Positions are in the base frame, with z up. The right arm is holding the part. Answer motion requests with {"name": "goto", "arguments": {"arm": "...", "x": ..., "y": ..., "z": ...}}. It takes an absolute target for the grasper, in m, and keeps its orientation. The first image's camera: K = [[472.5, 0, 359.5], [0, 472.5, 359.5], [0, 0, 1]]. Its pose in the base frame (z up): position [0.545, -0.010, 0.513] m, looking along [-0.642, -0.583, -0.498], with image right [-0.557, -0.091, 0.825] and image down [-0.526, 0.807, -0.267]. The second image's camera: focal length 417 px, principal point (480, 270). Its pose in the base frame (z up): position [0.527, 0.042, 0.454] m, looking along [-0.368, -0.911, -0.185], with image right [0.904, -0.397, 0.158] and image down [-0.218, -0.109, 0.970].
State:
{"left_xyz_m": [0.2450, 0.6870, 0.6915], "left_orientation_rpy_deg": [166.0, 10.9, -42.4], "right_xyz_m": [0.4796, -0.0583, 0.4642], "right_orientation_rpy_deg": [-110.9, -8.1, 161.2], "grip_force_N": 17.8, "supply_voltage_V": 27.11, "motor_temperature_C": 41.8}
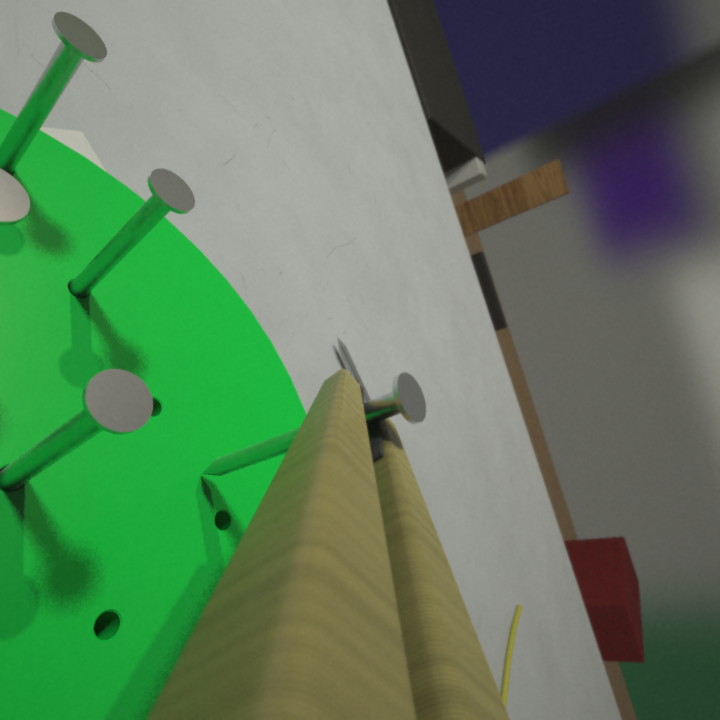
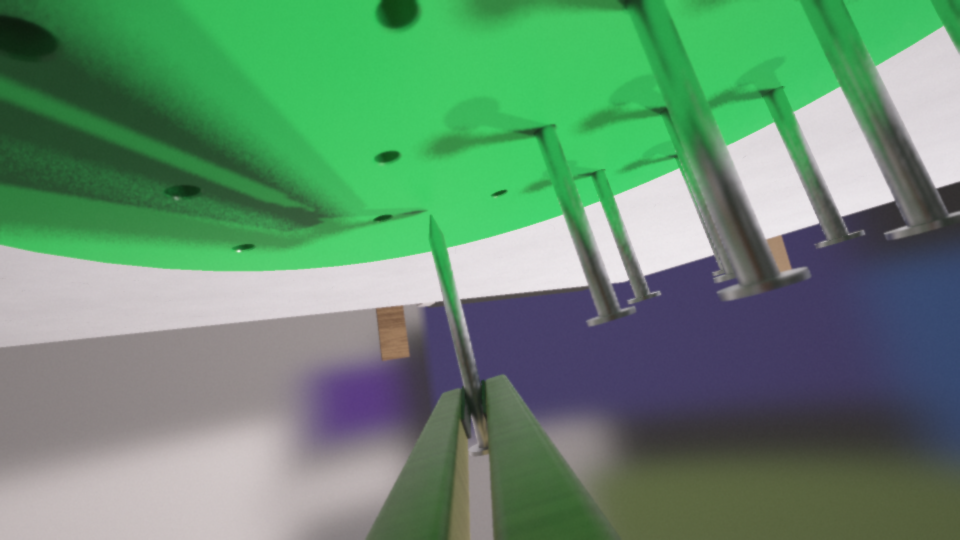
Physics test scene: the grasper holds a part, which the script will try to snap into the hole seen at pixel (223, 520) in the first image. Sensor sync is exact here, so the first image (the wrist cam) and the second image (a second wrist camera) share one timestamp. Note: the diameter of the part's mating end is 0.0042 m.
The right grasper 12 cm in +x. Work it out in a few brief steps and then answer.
Now at [0.4796, -0.0583, 0.4642]
Move by [0.1200, 0.0000, 0.0000]
x: 0.4796 + 0.1200 = 0.5996
y: -0.0583 + 0.0000 = -0.0583
z: 0.4642 + 0.0000 = 0.4642
Answer: {"name": "goto", "arguments": {"arm": "right", "x": 0.5996, "y": -0.0583, "z": 0.4642}}
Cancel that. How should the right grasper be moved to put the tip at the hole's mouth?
{"name": "goto", "arguments": {"arm": "right", "x": 0.4705, "y": -0.0496, "z": 0.4647}}
